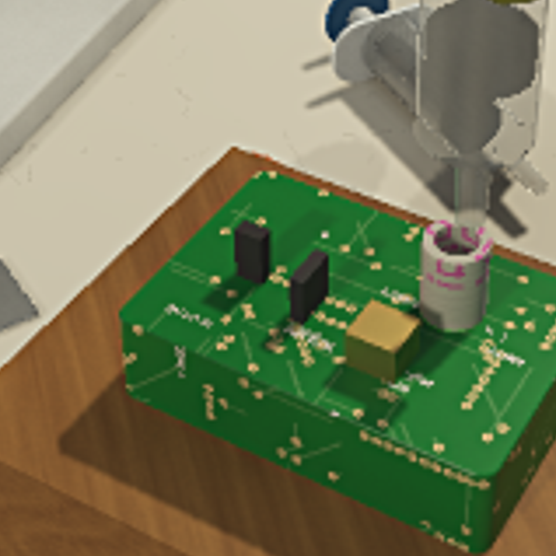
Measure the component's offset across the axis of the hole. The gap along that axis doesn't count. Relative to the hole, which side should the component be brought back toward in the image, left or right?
Left
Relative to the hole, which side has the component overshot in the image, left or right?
Right
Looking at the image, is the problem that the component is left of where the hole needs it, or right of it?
It's right of it.
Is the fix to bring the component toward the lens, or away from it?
Away from the lens, 4.2 mm.
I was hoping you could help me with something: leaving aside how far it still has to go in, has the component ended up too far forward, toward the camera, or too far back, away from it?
forward
